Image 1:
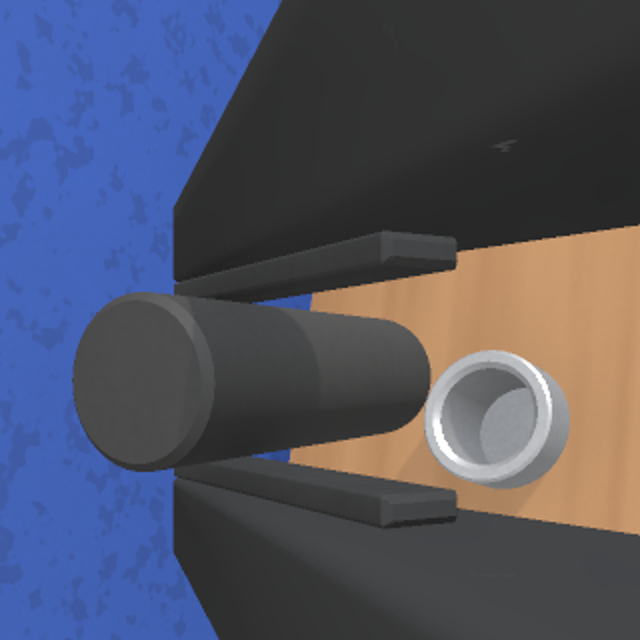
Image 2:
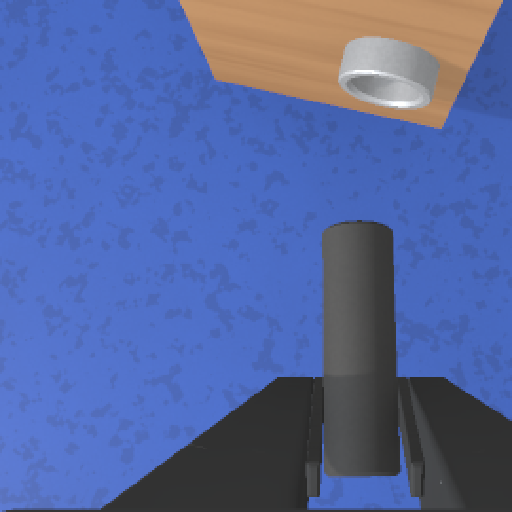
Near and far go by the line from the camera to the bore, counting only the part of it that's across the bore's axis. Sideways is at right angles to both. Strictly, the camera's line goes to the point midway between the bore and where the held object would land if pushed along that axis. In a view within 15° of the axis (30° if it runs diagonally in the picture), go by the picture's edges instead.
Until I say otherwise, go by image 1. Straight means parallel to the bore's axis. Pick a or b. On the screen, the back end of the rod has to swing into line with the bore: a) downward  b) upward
b

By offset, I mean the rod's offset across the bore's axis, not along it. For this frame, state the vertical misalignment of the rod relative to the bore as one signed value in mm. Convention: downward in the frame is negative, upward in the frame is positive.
-1 mm

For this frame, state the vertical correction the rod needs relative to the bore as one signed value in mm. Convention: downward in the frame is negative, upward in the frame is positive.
+1 mm

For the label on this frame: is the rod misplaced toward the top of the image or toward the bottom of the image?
Bottom

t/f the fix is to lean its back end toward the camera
false
